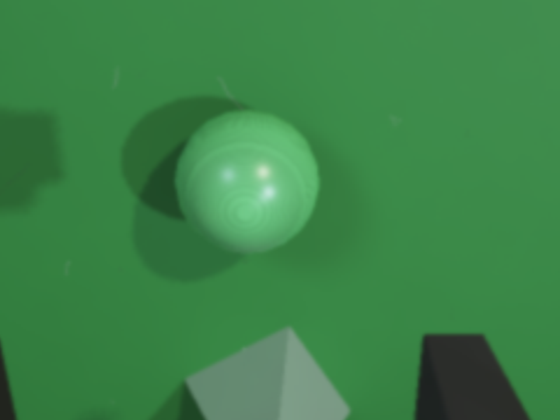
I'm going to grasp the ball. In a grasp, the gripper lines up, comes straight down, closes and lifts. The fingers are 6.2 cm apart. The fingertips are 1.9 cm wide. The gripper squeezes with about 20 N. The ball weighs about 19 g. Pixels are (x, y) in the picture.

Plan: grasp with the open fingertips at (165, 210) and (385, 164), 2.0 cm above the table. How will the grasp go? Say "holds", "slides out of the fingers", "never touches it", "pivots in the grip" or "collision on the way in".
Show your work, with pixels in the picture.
Way in: clear.
The fingers overlap it by 1.9 cm from their tips.
Width at the pads: 3.8 cm
Once gripped, the pads press on it about 5° from head-on.
Weight: about 19 g
Center of mass: (247, 182), 0.3 cm horizontally from the middle of where it's gripped
The pads can hold that.
Answer: holds
